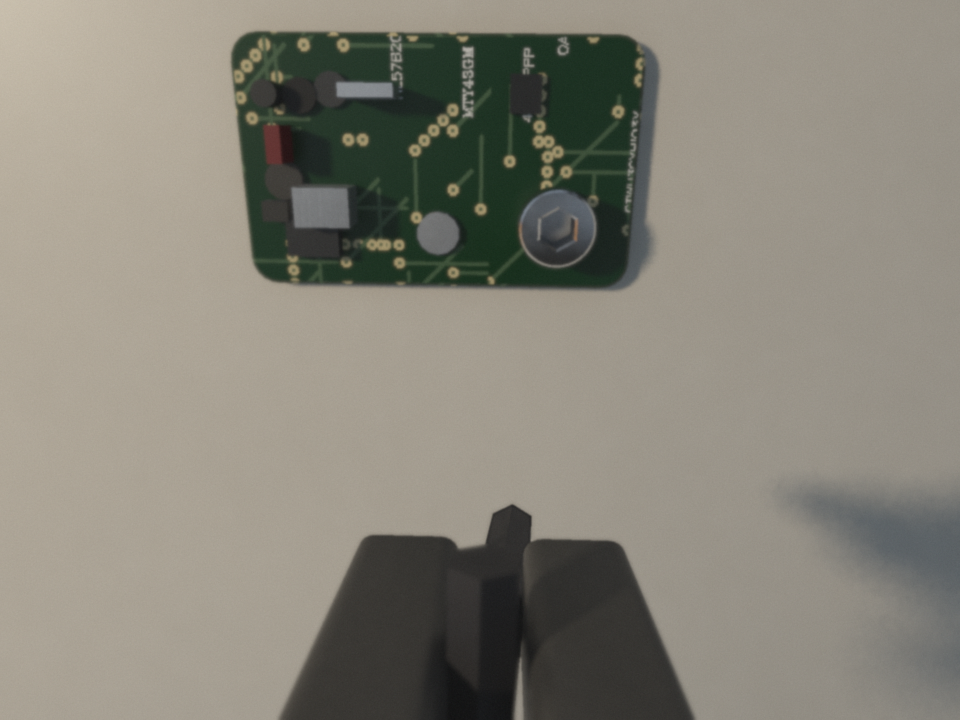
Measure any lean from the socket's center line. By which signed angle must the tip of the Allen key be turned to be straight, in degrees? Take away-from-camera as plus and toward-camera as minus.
-11°
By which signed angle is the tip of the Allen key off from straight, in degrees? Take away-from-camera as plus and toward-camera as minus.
+11°
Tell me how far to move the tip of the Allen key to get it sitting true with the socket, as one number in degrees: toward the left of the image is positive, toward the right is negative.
3°
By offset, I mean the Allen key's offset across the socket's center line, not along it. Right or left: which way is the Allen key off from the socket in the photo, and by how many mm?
Left, 13.6 mm
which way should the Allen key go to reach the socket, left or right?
right
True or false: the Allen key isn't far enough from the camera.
False
